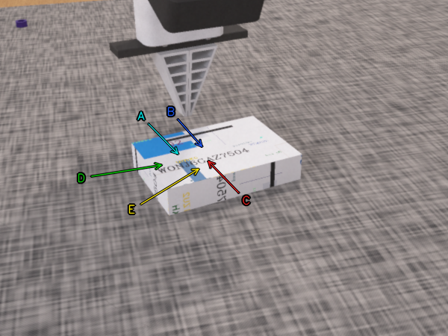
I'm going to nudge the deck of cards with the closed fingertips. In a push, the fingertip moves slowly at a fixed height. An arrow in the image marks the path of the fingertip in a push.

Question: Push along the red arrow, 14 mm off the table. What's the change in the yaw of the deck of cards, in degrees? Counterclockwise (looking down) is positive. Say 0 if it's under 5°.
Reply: -8
